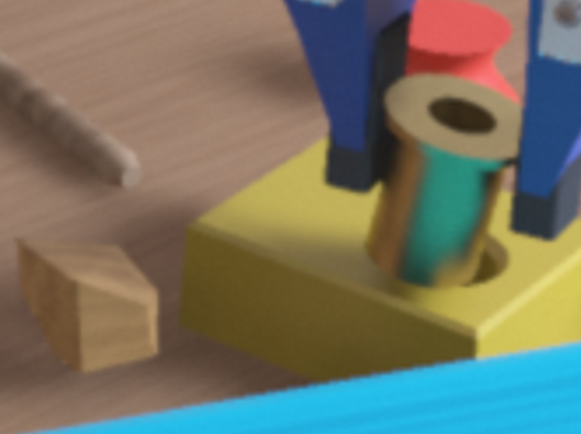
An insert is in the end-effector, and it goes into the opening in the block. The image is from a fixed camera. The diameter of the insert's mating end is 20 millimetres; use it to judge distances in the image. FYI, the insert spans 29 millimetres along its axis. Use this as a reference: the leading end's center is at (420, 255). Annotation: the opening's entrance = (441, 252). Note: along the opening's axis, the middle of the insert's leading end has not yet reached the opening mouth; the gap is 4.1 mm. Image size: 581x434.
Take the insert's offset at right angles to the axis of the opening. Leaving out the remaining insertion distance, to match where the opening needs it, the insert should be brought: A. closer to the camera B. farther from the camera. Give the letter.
B

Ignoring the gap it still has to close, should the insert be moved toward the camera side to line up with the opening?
No

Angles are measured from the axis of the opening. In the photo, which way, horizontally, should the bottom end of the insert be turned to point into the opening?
Right

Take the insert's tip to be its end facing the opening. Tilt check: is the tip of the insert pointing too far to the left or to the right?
left

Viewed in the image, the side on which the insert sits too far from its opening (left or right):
Left

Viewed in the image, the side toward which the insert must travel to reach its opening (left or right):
Right

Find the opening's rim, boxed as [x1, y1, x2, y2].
[383, 224, 497, 281]

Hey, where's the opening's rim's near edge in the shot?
(437, 280)

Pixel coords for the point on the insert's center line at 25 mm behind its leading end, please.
(457, 133)

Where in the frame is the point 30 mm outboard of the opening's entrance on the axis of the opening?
(458, 100)

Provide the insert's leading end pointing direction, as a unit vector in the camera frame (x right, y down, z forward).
[-0.27, 0.88, 0.39]

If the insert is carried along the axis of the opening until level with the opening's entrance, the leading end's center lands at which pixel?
(418, 276)
